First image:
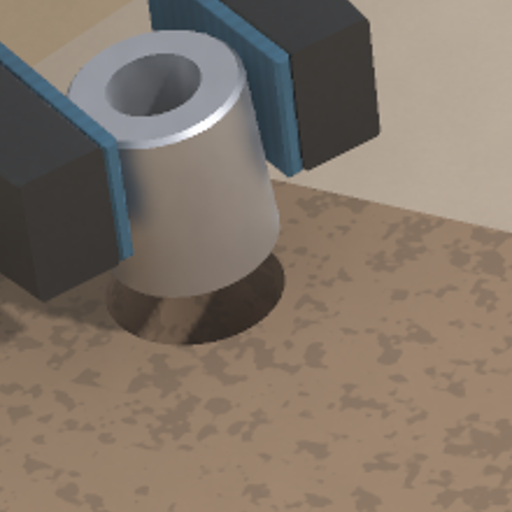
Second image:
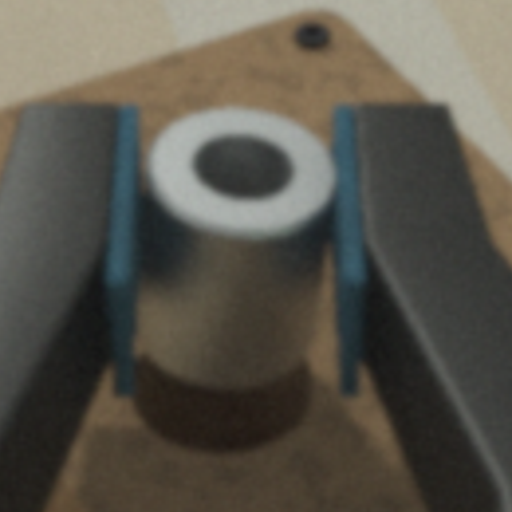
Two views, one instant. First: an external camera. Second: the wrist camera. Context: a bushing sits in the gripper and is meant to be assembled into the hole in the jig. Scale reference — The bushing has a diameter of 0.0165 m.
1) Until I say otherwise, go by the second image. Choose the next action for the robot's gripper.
Tilt the bushing's upper end 5.4 degrees left, pivoting on its lower end. Shift the bushing 1 mm towards the camera. Then guide it straight in.
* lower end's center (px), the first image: (192, 237)
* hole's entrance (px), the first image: (194, 287)
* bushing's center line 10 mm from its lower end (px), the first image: (171, 154)
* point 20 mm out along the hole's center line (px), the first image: (170, 114)
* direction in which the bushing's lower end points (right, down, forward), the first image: [0.21, 0.68, 0.70]
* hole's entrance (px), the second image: (222, 383)
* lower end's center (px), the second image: (223, 320)
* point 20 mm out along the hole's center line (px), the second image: (221, 218)
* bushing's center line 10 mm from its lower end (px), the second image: (234, 238)
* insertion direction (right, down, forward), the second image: [0.00, 0.81, 0.59]
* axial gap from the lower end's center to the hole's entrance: 7 mm
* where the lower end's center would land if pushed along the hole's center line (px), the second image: (224, 373)
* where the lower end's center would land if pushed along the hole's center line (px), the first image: (200, 294)
